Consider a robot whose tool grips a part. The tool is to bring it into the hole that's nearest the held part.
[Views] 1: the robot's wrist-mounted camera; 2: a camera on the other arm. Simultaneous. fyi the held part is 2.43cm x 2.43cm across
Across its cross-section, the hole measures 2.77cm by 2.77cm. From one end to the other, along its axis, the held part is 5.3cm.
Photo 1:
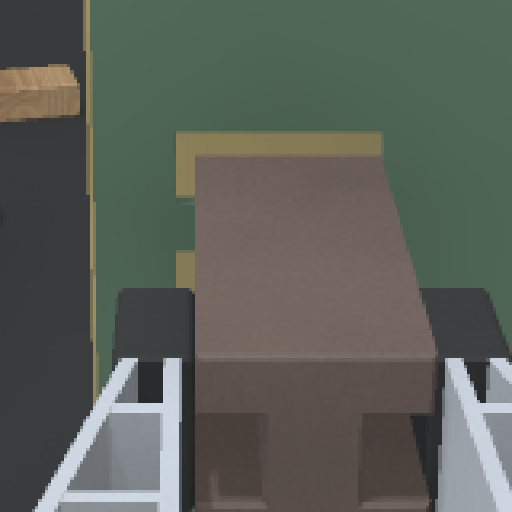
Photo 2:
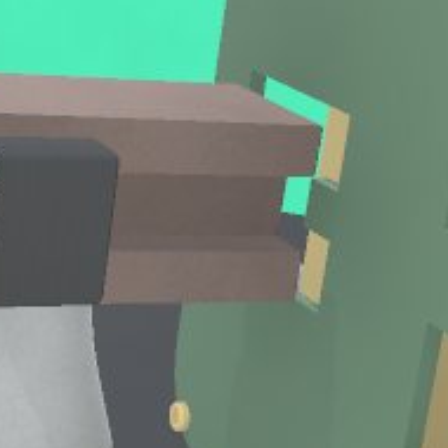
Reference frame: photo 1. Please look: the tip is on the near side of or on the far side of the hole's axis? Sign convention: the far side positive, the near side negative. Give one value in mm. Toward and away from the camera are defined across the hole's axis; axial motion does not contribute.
0.1
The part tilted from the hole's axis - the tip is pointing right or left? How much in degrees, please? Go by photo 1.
0.0°
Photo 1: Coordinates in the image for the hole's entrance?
[277, 228]
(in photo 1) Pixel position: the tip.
[285, 238]
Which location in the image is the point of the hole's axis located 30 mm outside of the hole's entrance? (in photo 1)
[290, 338]
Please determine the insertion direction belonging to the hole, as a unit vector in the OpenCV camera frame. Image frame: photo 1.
[0.00, -0.32, 0.95]
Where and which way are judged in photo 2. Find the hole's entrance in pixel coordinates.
[283, 188]
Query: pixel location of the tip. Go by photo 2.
[267, 189]
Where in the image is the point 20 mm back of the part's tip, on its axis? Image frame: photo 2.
[137, 186]
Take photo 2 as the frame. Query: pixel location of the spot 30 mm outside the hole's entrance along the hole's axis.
[86, 184]
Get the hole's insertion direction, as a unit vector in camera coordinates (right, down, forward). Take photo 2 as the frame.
[0.91, 0.01, 0.41]
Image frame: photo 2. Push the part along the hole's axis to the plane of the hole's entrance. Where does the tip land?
[286, 189]
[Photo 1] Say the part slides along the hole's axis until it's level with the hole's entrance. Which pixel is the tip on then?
[284, 228]
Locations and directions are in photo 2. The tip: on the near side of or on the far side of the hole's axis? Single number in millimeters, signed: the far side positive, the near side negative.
-0.9
